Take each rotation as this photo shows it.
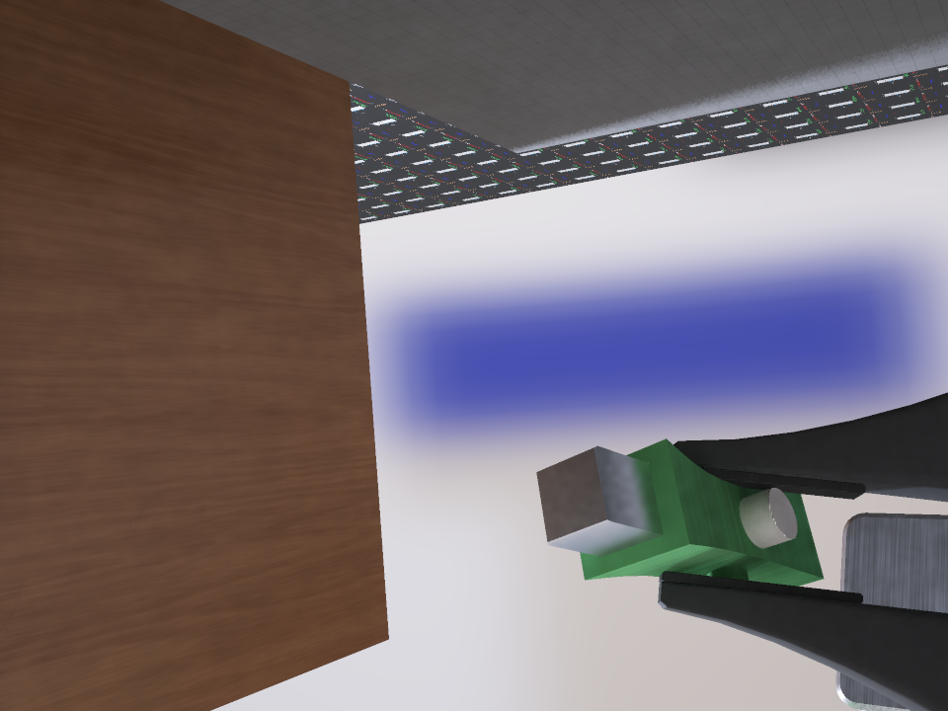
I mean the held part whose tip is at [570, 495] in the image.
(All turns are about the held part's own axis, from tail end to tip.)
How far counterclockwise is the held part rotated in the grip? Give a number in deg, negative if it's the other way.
18

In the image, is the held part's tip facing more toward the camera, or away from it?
toward
